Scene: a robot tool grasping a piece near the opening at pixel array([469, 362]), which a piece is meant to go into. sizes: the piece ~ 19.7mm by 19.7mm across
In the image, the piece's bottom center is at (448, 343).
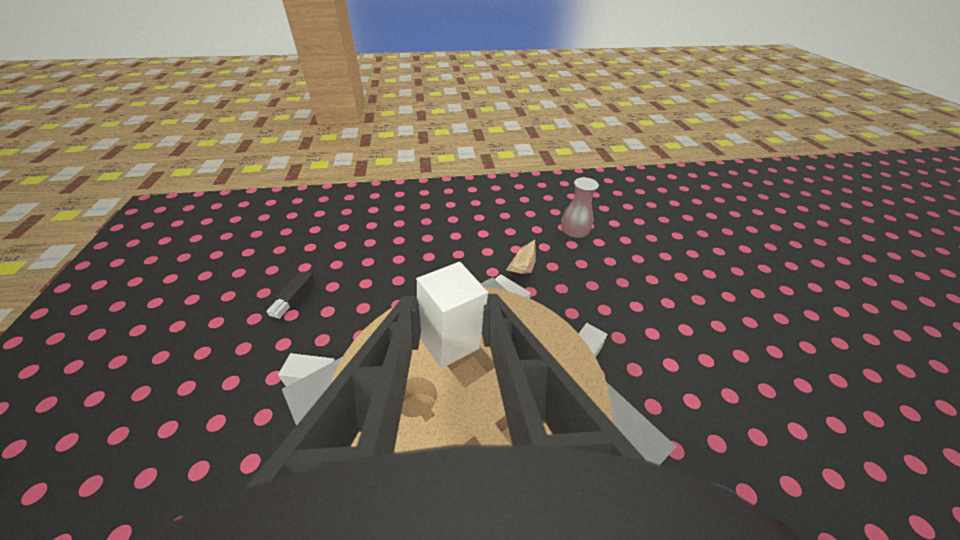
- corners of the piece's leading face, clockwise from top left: (420, 337), (455, 320), (477, 348), (441, 367)
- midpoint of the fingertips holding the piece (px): (450, 313)
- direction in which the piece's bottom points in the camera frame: [-0.09, 0.73, 0.68]
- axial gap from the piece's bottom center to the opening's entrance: 0.0254 m
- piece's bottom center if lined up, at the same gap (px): (469, 331)
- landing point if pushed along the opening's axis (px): (450, 373)
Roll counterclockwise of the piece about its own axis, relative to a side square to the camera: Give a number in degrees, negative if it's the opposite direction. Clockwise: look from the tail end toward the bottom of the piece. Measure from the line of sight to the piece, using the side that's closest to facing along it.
34
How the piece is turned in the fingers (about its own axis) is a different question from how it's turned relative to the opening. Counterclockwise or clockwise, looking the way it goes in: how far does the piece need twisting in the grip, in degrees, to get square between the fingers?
clockwise, 31 degrees
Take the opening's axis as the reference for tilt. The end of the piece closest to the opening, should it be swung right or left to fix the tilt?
It should be swung right.
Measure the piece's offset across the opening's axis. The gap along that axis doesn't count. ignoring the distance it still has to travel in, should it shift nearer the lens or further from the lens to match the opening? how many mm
further from the lens, 5.7 mm
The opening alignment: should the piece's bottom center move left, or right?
right
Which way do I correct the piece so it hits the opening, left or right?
right
